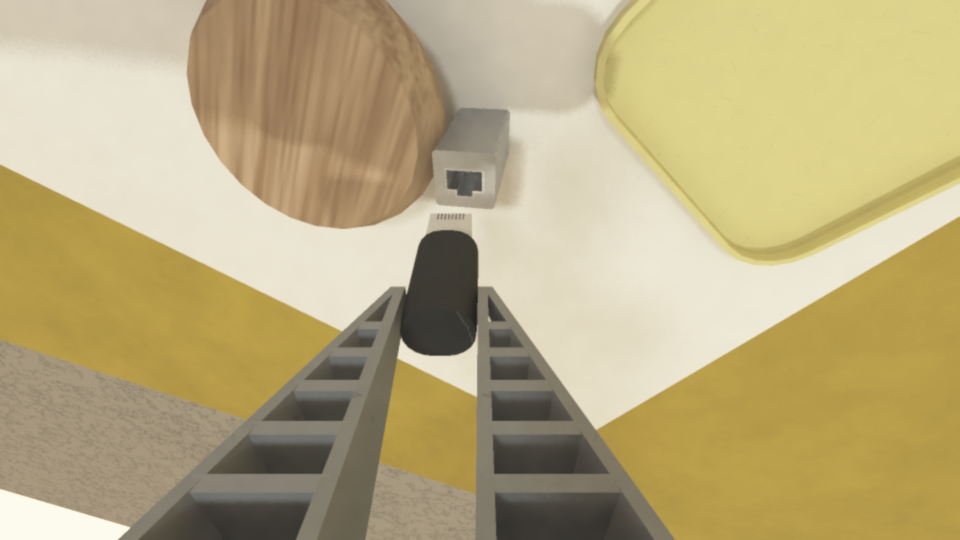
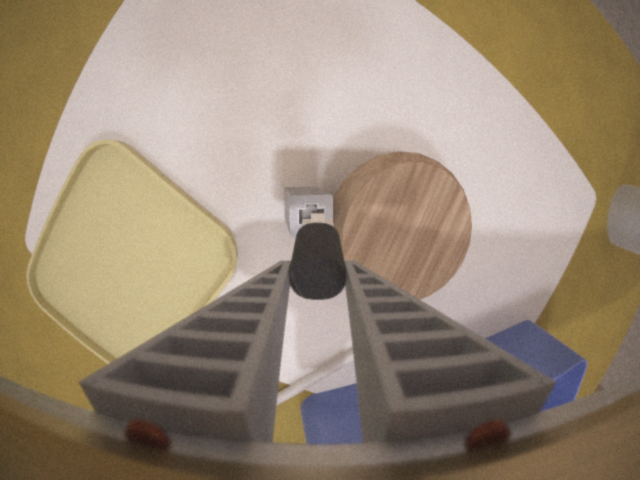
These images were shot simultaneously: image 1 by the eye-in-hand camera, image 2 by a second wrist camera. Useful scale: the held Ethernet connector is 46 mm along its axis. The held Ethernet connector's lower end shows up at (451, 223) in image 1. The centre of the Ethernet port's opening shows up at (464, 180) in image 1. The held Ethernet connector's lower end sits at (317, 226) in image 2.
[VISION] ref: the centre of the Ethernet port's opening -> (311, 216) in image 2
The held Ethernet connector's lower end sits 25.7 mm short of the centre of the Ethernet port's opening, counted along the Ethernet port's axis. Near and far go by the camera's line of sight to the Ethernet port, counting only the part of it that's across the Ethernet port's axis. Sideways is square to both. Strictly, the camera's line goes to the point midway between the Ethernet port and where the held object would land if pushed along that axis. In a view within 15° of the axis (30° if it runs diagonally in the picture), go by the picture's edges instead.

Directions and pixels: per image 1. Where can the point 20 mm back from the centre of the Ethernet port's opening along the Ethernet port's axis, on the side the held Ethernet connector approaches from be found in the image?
(451, 211)
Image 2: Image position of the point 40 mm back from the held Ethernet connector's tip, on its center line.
(317, 270)
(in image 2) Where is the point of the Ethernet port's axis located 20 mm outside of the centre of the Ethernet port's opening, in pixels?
(318, 225)
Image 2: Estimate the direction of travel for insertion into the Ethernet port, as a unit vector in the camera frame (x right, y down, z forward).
[-0.16, -0.25, 0.95]
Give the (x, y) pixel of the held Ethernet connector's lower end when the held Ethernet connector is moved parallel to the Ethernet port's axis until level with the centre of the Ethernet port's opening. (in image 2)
(308, 215)
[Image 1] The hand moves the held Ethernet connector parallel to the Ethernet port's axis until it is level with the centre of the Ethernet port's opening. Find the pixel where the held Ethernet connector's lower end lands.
(468, 182)
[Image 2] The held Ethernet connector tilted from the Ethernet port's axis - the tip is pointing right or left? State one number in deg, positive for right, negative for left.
9.2
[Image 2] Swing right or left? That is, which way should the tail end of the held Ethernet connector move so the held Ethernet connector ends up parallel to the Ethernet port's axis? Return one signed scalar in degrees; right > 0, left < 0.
9.2
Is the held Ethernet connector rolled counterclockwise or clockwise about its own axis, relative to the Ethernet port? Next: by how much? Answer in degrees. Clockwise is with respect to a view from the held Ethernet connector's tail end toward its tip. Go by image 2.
0.0 degrees
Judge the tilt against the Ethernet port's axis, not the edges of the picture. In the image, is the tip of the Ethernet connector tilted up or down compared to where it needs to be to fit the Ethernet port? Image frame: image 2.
up
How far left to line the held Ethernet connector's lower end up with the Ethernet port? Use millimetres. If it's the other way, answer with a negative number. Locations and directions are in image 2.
-1
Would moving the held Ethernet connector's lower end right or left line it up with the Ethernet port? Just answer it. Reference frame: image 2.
Right
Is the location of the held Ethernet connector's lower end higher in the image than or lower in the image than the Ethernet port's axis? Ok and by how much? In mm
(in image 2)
Higher, 1 mm
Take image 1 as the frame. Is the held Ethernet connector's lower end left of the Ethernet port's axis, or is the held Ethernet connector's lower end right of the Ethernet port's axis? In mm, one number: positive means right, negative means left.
1
